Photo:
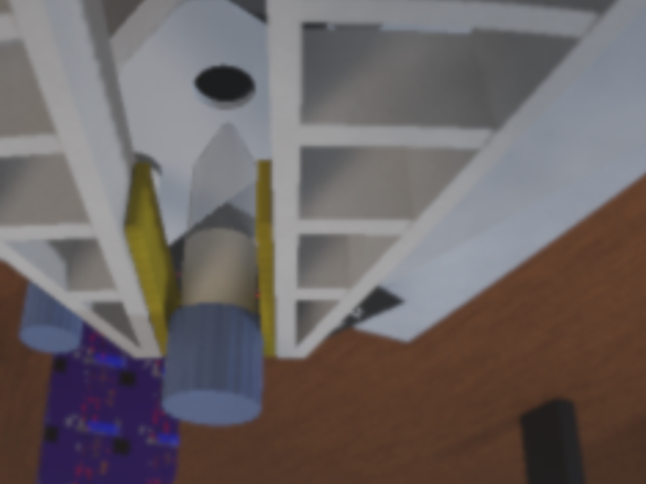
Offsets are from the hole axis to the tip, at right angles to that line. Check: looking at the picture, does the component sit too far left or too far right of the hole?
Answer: Too far right
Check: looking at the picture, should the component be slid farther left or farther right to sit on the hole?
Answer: Farther left
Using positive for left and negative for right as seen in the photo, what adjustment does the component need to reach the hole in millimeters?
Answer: +1.2 mm
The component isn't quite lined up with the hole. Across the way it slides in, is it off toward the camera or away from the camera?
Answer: toward
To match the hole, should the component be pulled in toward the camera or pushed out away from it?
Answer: Pushed out
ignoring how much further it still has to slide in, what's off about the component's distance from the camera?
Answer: it's too close
